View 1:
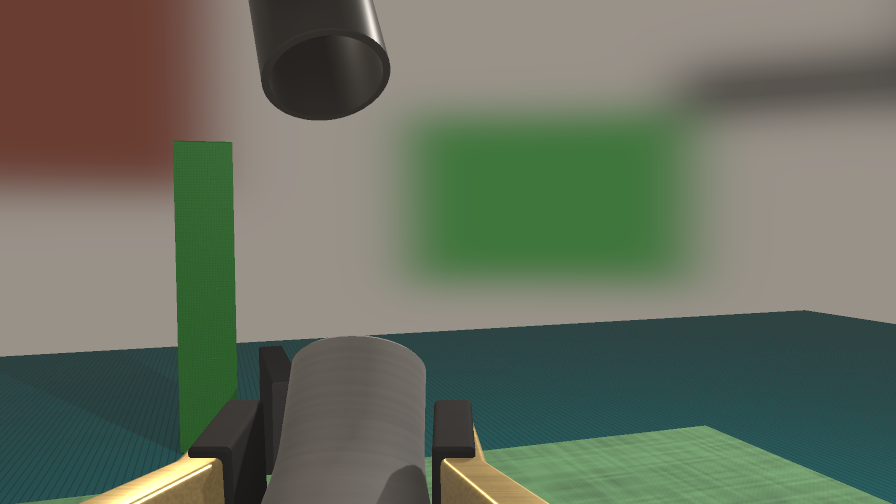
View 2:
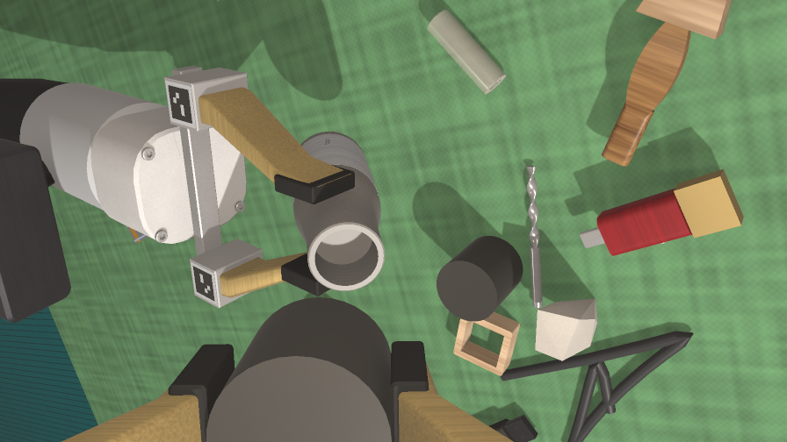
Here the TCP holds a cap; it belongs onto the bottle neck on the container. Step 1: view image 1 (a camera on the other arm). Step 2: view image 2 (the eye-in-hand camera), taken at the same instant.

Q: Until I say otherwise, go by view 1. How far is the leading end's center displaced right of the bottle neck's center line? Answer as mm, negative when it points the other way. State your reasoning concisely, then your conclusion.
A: Leading end at [327, 78], bottle neck at [359, 368]
Gap along the axis ≈ 68.1 mm
Pushed straight on, it lands at [286, 336]
Its miss has a component of 76.2 px left
Scale that way ≈ 5.75 px/mm
Offset = 76.2 / 5.75 = 13.3 mm
Final answer: -13.3
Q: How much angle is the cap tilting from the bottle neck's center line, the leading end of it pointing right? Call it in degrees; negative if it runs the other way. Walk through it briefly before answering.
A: Leading end at [327, 78]
20 mm back along its center line: [314, 17]
If it were straight, that would be at [335, 25]
The difference has a component of 22.2 px left
At about 4.21 px/mm, that's 22.2 / 4.21 = 5.3 mm
Its tail end leans asin(5.3 / 20) = 15° that way, so its leading end points right
Final answer: 15
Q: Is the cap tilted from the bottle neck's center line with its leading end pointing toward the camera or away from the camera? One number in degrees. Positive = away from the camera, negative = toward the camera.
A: 6
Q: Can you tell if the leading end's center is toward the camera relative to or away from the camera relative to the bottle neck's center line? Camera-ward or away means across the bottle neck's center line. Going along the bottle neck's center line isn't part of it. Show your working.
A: View 1: leading end at [327, 78], bottle neck at [359, 368]
View 2: leading end at [320, 365], bottle neck at [346, 258]
Let g be the gap along the axis, d the offset away from view 1's camera, and s the offset to the right in view 1
s ≈ -13.2 mm
In view 1 it looks 64.4 mm out along the axis: 0.88 g - 0.48 d - 0.03 s = 64.4
In view 2 it looks -9.3 mm across the axis (right is positive): 1.0 d + 0.05 s = -9.3
Solving: g = 68.0 mm, d = -8.6 mm
Final answer: Toward
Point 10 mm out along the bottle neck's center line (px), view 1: [363, 321]
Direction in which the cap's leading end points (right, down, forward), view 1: [0.24, 0.85, -0.47]
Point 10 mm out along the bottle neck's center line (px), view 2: [349, 273]
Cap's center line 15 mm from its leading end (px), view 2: [311, 399]
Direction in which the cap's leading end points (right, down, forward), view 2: [0.00, -0.18, 0.98]
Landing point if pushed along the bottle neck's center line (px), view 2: [309, 227]
